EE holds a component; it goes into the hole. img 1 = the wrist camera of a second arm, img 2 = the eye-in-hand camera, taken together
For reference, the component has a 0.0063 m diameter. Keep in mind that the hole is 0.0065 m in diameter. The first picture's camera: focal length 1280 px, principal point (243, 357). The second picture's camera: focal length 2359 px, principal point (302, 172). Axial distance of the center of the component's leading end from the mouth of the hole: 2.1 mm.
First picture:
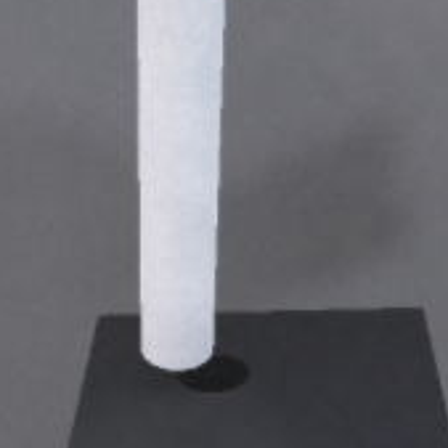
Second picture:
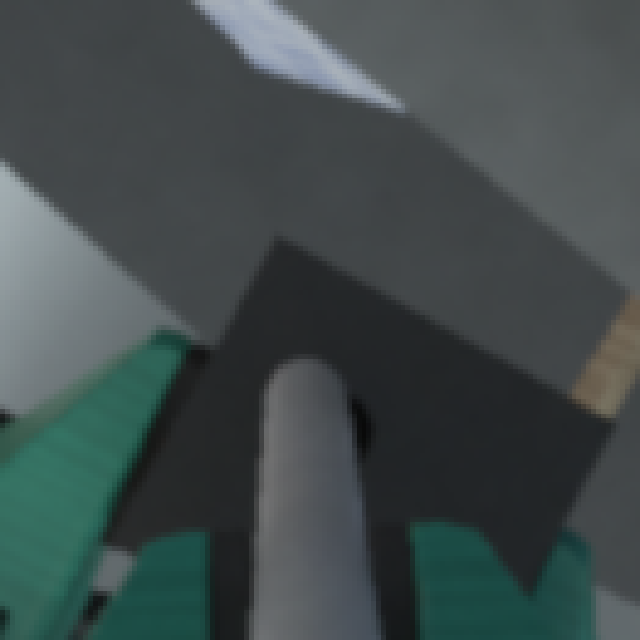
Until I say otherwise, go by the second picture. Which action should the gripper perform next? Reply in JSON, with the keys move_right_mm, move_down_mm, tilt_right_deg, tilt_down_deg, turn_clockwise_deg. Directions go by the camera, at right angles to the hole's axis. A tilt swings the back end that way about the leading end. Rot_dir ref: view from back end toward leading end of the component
{"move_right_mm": 2.2, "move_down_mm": 2.6, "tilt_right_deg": 0, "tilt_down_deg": -10, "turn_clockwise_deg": 0}
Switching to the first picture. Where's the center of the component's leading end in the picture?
(177, 347)
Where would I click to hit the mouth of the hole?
(213, 373)
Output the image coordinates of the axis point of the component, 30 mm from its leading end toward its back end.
(180, 29)
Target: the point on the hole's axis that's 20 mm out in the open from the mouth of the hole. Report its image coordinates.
(202, 161)
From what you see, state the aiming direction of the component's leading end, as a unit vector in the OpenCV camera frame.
[-0.04, 0.78, 0.63]
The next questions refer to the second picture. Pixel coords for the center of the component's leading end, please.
(305, 398)
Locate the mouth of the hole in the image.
(333, 431)
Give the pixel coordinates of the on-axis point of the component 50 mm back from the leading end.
(311, 536)
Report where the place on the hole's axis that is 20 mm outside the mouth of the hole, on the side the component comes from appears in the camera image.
(339, 433)
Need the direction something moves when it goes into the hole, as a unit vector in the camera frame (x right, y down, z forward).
[-0.01, 0.10, 0.99]
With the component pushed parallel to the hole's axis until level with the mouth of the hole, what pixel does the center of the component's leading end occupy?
(305, 399)
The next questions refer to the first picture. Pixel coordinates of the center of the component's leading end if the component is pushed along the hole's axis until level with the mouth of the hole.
(178, 367)
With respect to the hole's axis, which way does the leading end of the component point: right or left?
left
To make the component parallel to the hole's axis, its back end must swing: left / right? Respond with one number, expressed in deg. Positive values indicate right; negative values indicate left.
-4
